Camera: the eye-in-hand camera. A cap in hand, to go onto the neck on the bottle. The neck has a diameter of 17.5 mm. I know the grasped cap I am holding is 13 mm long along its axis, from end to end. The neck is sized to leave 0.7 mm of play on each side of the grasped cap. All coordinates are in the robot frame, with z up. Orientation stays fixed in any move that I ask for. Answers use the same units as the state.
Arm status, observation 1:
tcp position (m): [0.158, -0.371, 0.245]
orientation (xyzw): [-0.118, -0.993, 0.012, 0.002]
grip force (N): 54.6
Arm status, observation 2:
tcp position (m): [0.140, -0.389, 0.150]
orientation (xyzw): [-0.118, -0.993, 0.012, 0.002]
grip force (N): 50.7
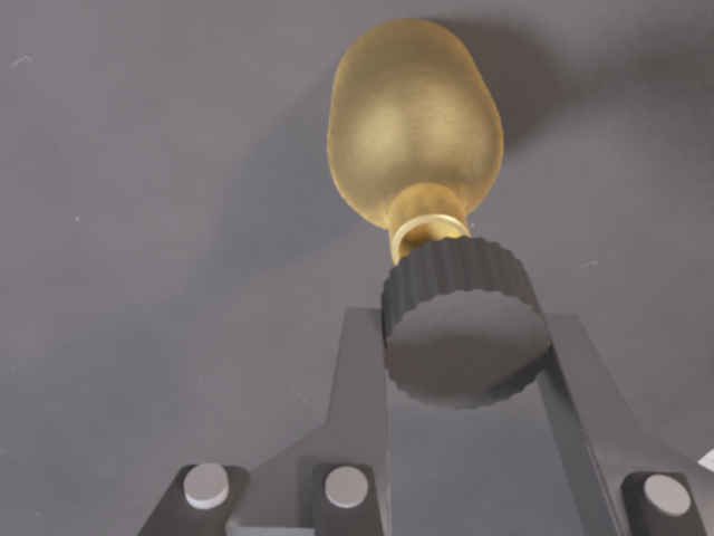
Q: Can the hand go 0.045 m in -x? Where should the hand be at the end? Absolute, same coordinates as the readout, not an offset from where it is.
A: [0.095, -0.389, 0.150]
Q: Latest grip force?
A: 50.7 N
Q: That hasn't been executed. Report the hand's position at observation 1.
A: [0.158, -0.371, 0.245]
